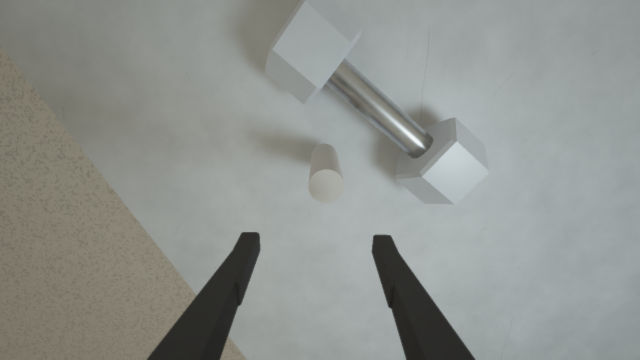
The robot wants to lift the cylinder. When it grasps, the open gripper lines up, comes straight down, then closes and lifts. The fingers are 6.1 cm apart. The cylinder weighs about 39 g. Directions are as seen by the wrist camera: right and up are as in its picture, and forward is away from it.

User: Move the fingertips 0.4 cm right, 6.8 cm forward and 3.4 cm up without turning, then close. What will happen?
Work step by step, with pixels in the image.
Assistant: Open fingertips: [284, 179] and [360, 180]
Their height above the table: 6.0 cm
Way in: clear.
The fingers overlap it by 2.4 cm from their tips.
Width at the pads: 2.5 cm
Once gripped, the pads press on it head-on.
Weight: about 39 g
Center of mass: [325, 168], 0.4 cm horizontally from the middle of where it's gripped
The pads can hold that.
Answer: It's held firmly, and lifts cleanly.

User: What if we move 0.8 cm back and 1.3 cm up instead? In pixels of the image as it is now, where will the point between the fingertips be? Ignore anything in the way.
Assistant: [316, 221]

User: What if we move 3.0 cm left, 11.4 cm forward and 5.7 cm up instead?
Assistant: [287, 156]

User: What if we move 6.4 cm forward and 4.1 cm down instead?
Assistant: [317, 275]

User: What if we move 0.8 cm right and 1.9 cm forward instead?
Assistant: [329, 235]

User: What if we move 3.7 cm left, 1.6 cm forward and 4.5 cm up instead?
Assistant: [256, 161]

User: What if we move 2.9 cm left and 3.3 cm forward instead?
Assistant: [273, 231]

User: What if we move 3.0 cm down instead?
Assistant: [316, 298]

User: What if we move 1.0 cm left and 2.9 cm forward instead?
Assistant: [301, 232]
